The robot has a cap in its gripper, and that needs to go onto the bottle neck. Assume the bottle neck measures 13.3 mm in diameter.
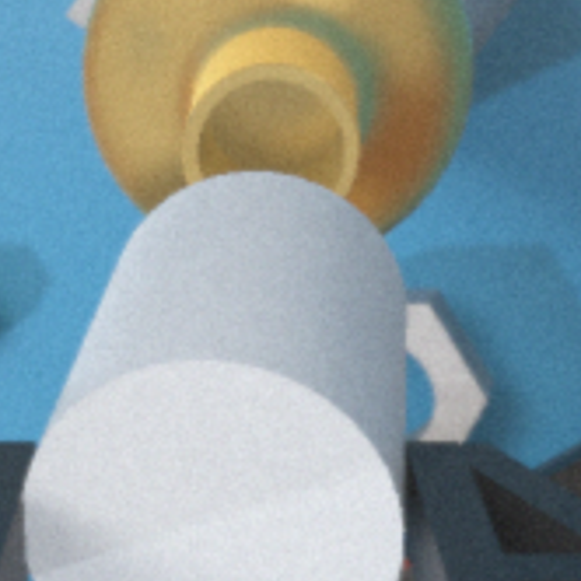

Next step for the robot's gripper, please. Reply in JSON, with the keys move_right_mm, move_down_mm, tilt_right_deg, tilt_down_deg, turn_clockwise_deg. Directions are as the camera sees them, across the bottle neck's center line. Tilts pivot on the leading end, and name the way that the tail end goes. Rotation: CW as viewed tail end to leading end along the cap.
{"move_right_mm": 0.2, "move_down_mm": -1.3, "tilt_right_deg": 3, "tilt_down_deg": -5, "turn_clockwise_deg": 0}
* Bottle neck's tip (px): [271, 154]
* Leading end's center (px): [258, 312]
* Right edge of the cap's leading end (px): [406, 317]
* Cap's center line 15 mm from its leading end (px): [233, 430]
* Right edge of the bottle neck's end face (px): [361, 154]
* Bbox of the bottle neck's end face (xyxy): [181, 62, 361, 241]
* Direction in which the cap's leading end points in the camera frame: [0.10, -0.45, 0.89]
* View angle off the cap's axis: 22 degrees
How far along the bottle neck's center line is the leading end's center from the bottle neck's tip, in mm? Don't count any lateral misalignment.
Unclear from nearly end-on: roughly 30 to 45 mm. A look from the side would help.
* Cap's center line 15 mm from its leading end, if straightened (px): [251, 405]
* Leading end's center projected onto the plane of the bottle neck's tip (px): [269, 171]
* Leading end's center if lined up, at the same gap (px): [261, 290]
